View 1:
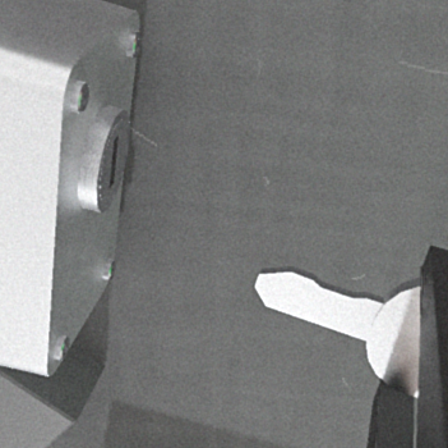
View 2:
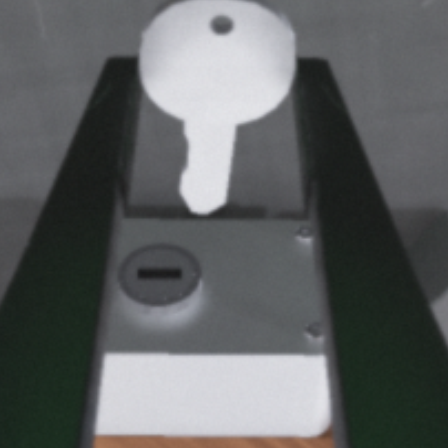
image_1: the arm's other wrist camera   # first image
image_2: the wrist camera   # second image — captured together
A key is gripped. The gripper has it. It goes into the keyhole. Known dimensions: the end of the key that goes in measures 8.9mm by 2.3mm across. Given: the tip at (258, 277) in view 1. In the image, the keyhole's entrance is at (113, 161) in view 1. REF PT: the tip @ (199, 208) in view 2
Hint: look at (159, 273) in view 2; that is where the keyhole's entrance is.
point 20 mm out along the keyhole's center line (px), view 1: (226, 193)
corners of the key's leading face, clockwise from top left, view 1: (261, 268), (257, 280), (255, 286), (259, 274)
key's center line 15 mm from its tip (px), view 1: (337, 305)
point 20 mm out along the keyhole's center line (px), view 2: (156, 207)
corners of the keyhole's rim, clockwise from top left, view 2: (138, 268), (181, 268), (181, 279), (137, 278)
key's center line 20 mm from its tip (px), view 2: (209, 127)
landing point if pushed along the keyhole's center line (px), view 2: (200, 310)
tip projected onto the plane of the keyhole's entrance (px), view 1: (90, 232)
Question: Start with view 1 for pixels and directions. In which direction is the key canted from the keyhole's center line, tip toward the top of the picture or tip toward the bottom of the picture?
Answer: up
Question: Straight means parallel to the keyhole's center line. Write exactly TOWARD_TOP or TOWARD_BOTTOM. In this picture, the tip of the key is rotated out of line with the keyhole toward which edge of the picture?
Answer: TOWARD_TOP
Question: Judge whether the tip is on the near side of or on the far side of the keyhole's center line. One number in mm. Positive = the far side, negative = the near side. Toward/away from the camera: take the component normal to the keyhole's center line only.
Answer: -4
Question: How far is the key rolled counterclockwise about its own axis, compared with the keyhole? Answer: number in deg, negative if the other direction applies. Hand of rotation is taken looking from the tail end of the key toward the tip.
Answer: 0
